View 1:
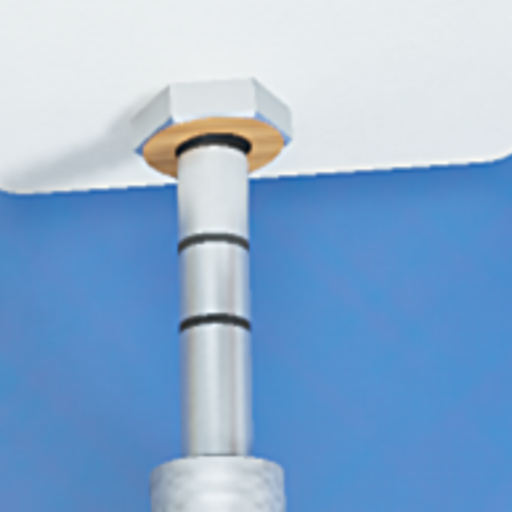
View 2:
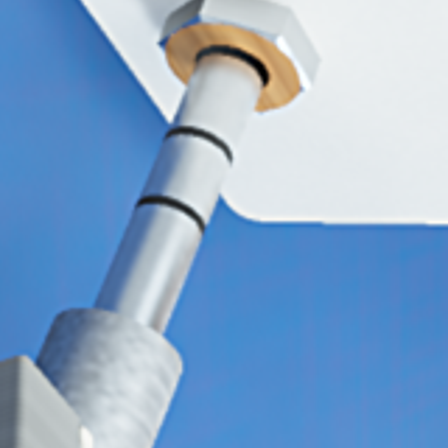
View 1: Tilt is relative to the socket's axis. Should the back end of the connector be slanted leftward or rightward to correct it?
It should be slanted rightward.

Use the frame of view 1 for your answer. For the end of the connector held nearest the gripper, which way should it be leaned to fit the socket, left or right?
right

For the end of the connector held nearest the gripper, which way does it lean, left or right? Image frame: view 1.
left
